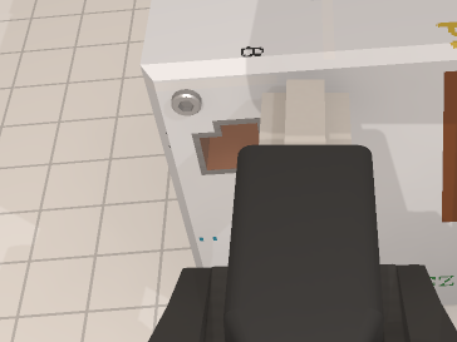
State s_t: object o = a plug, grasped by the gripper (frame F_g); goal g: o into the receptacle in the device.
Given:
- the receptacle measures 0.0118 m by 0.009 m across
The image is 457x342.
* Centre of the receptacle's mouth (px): [243, 151]
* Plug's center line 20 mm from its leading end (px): [305, 214]
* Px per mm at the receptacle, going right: 6.9
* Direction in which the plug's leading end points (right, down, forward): [-0.01, -0.64, 0.77]
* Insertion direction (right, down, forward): [-0.02, -0.71, 0.71]
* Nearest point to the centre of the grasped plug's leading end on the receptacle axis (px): [243, 160]
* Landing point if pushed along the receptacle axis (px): [305, 101]
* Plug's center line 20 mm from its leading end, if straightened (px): [306, 224]
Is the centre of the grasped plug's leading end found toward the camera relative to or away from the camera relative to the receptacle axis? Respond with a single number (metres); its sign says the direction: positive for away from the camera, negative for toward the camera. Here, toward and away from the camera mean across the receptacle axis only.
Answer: -0.0102
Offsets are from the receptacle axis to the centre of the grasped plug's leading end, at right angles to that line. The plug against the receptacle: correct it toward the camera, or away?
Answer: away
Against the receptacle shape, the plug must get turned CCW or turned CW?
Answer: CCW
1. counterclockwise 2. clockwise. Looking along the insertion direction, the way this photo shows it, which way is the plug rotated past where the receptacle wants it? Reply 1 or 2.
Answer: 2
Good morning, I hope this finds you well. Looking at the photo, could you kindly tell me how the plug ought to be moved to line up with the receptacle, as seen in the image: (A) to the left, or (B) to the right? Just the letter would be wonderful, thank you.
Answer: A
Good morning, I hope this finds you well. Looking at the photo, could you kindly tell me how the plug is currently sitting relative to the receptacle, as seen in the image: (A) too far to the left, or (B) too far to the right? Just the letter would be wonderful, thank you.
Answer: B
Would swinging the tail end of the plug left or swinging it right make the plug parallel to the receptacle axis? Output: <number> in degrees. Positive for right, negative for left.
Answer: 0.8
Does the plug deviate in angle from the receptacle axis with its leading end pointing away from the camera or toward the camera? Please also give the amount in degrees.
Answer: 5.0° away
